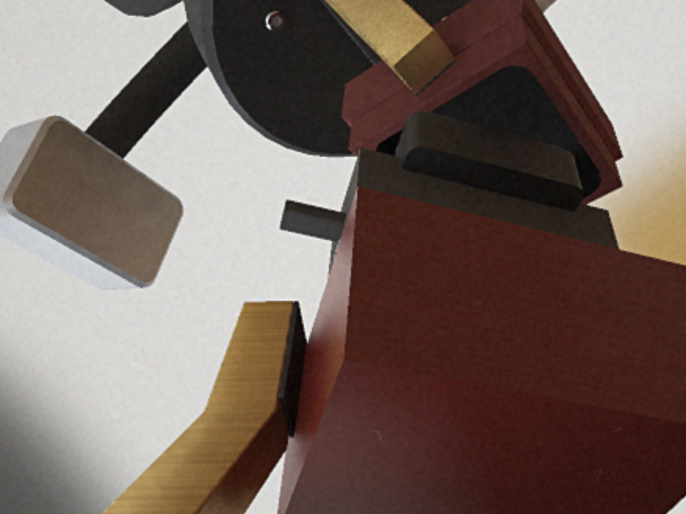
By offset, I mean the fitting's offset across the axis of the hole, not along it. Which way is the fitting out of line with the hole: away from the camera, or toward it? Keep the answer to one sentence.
It is out of line toward the camera.
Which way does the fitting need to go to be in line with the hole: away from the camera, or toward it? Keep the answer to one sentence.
It needs to go away from the camera.
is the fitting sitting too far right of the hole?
no
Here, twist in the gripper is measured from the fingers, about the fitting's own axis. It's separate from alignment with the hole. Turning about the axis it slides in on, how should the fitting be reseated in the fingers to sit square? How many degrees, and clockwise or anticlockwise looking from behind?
19 degrees anticlockwise
